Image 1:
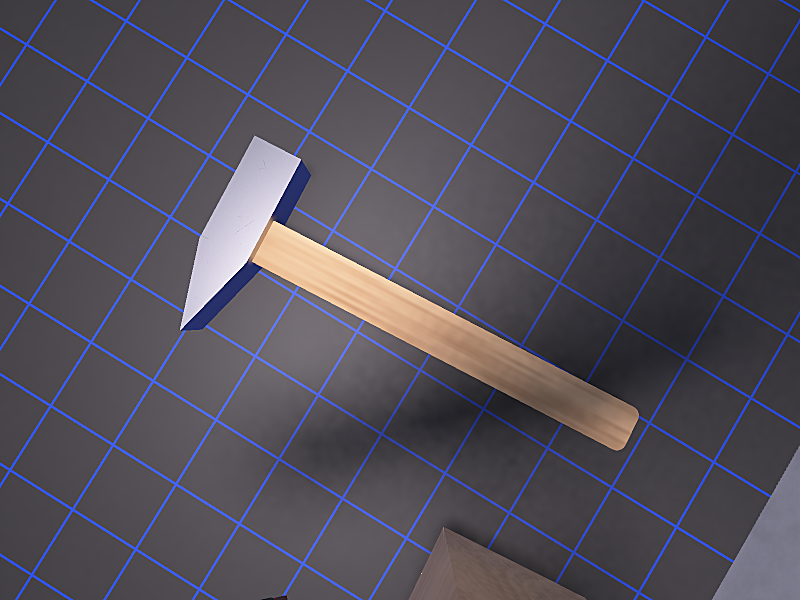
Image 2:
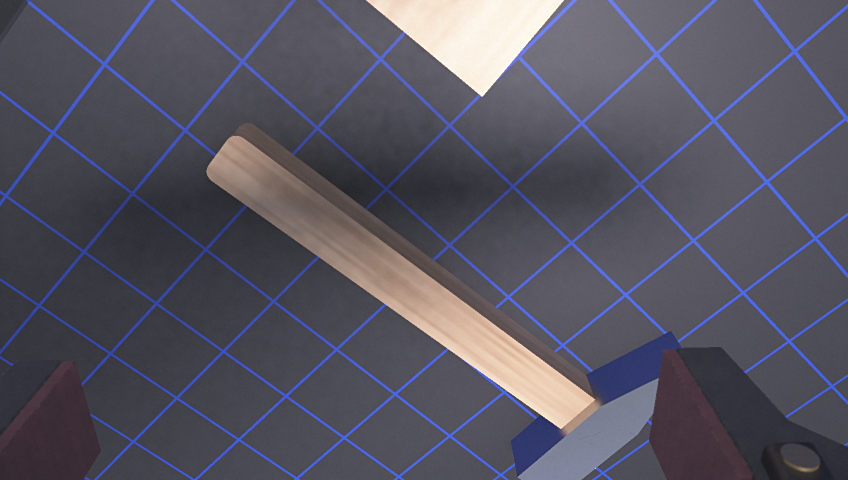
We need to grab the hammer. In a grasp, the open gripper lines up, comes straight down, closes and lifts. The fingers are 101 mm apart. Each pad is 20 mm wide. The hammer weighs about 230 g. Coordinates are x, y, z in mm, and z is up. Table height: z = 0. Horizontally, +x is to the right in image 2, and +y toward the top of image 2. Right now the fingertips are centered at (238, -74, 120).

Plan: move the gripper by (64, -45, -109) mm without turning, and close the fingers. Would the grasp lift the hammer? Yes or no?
No

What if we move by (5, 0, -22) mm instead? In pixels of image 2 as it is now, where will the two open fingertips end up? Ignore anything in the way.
(160, 338) and (644, 329)

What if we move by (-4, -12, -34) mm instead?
(149, 351) and (582, 342)
